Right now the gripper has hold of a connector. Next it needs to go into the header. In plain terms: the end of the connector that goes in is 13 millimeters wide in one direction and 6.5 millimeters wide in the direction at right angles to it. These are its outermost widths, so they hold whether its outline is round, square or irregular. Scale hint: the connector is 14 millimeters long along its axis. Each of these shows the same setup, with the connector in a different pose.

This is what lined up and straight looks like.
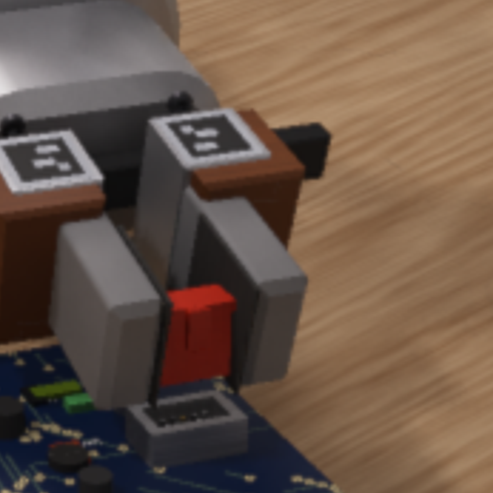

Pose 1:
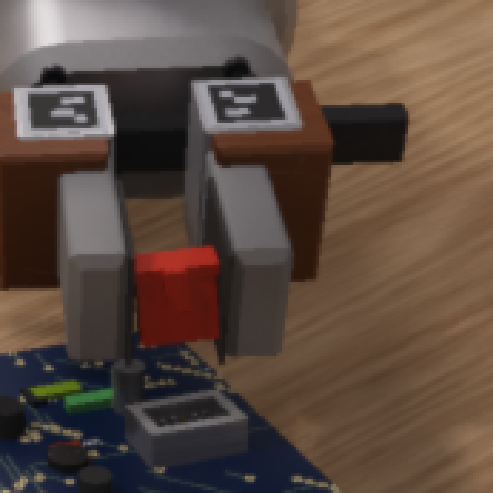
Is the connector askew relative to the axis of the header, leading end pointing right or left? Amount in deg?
Right, 4°
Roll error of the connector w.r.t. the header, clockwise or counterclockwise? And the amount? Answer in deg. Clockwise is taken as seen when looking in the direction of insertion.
Clockwise, 17°
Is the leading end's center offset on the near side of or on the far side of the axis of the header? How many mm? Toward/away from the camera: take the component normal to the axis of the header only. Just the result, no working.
Near side, 1.3 mm
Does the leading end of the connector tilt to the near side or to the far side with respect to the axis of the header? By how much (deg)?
Far side, 2°
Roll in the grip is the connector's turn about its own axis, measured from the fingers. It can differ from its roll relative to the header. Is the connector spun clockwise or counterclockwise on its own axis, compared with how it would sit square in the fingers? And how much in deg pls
0°

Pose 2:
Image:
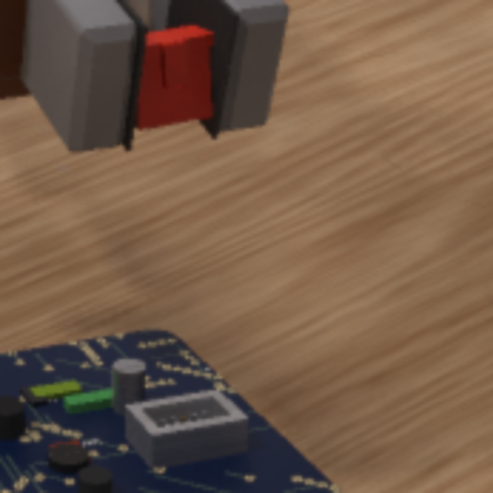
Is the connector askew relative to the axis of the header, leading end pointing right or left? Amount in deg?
Right, 3°
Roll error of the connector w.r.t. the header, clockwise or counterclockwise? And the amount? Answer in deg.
0°
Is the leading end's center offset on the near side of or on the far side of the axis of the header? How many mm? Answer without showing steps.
Far side, 3.0 mm
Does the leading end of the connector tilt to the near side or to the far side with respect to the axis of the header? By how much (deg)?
Near side, 1°
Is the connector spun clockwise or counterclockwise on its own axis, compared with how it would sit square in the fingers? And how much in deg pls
0°

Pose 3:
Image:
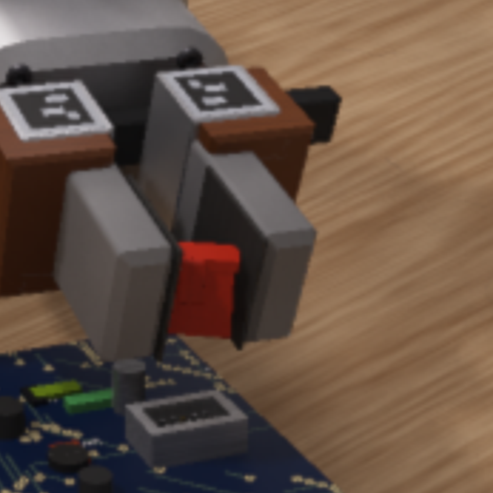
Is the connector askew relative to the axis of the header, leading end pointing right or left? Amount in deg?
Left, 2°
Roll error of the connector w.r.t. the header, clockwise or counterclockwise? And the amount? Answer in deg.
Clockwise, 28°
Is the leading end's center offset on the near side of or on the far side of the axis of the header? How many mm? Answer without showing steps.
Near side, 2.3 mm
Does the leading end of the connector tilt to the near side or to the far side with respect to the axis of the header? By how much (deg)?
Near side, 1°
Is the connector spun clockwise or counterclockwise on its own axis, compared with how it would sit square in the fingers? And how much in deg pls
Clockwise, 28°

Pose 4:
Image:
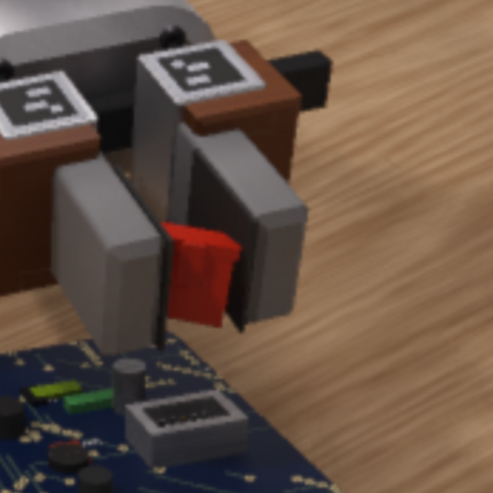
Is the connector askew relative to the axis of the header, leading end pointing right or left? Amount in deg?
Left, 8°
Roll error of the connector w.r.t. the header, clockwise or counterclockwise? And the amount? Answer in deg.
Clockwise, 31°
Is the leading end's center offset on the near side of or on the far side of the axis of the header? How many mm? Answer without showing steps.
Near side, 4.7 mm
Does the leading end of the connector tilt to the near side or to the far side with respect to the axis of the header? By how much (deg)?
Near side, 4°
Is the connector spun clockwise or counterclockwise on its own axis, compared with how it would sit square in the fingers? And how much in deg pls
Clockwise, 31°

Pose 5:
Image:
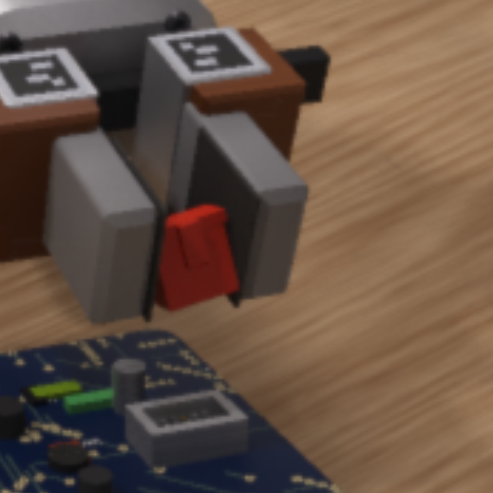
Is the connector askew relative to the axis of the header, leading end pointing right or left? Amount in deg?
Right, 14°
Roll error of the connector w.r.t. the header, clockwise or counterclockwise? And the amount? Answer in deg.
0°
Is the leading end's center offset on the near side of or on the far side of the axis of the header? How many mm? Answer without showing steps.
Far side, 1.4 mm
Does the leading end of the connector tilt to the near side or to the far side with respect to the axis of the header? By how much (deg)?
Near side, 8°
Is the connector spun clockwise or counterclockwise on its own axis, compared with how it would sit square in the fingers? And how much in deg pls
Clockwise, 1°

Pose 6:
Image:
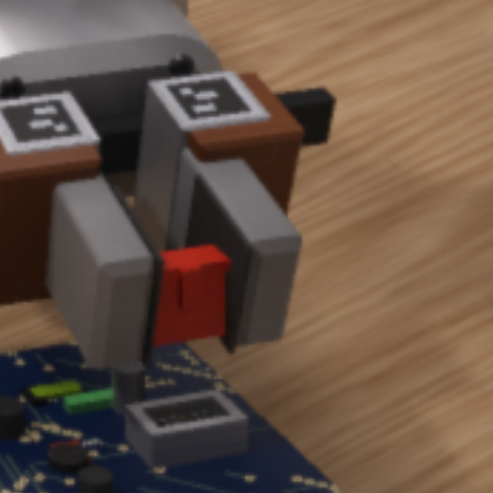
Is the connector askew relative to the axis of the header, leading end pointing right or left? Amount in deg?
0°
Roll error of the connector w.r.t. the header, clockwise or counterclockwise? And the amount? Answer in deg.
Clockwise, 2°
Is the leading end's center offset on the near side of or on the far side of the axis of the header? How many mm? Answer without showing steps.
Far side, 2.1 mm
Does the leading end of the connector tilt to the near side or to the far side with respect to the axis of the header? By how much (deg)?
0°
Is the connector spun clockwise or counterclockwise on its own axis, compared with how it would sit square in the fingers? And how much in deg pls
0°

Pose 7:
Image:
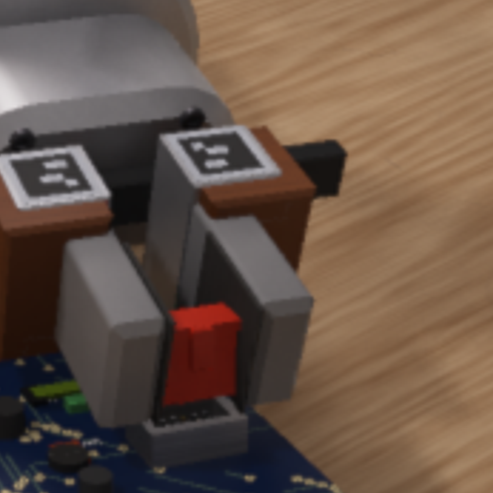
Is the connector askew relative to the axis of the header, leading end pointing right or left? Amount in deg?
0°
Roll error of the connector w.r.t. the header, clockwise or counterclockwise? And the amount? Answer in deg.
Clockwise, 2°
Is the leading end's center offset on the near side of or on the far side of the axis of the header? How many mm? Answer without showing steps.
Near side, 1.8 mm
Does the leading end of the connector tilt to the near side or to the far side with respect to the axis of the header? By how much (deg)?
0°
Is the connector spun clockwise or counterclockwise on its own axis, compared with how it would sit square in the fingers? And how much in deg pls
0°
